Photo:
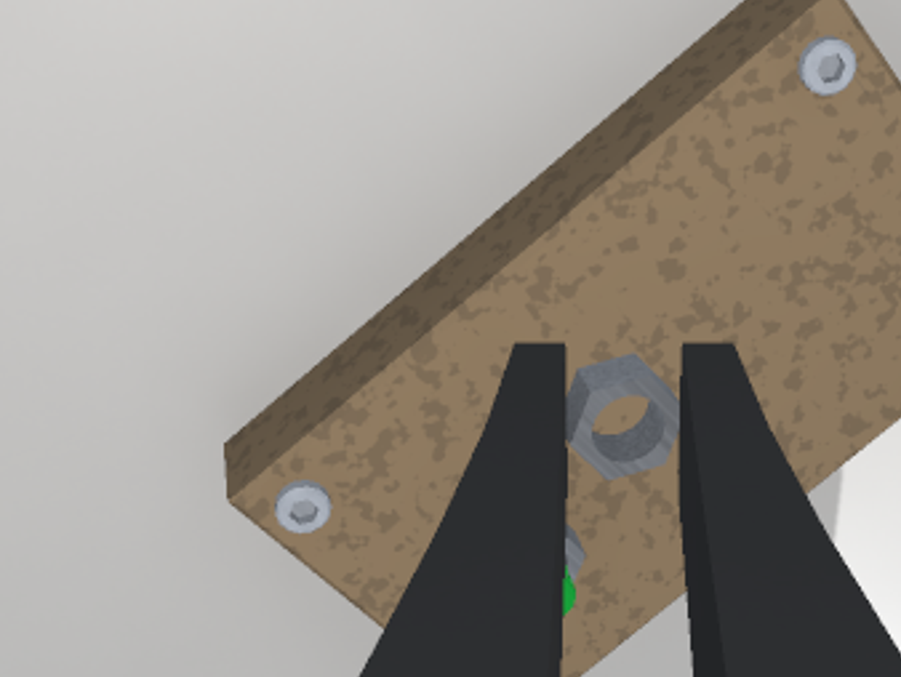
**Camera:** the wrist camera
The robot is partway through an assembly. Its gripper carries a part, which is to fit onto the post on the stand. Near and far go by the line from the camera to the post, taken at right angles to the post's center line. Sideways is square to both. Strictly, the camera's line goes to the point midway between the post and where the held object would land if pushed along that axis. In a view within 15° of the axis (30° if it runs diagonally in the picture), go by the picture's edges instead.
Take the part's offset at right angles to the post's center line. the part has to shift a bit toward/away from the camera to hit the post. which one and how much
away, 25.0 mm
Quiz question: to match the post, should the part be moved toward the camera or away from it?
Away from it
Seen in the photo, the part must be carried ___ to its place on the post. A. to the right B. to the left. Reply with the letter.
B
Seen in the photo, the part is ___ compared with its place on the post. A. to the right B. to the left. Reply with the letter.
A
